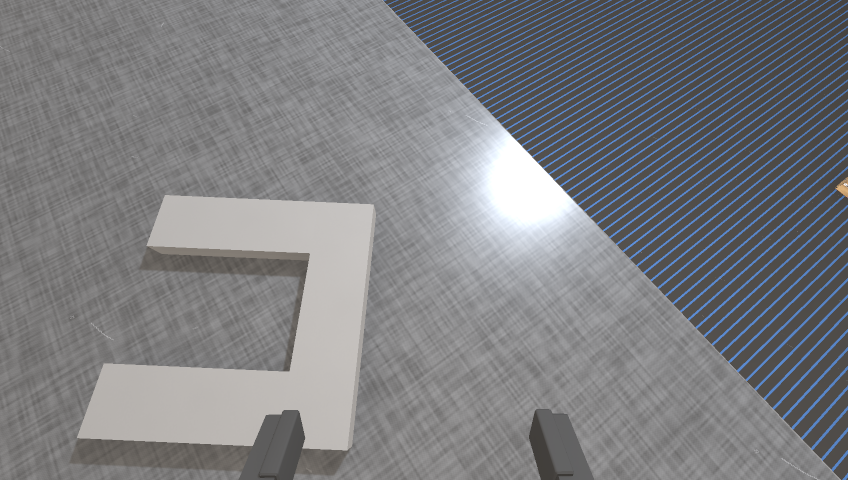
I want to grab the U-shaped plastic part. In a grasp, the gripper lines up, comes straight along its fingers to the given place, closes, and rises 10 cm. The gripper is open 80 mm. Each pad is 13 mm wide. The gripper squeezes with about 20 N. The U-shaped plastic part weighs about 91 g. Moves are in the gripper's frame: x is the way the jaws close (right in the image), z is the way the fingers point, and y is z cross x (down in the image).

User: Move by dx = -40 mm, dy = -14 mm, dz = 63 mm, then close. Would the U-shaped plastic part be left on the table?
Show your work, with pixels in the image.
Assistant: Open fingertips: (251, 286) and (417, 286)
Their height above the table: 15 mm
Way in: clear.
The fingers overlap it by 3 mm from their tips.
Width at the pads: 29 mm
Once gripped, the pads press on it head-on.
Weight: about 91 g
Center of mass: (266, 309)
The pads can hold that.
Answer: No.

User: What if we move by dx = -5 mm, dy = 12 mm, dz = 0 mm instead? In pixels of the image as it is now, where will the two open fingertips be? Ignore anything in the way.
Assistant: (293, 445) and (511, 444)

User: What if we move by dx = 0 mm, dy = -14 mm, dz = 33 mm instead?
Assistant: (320, 328) and (514, 328)
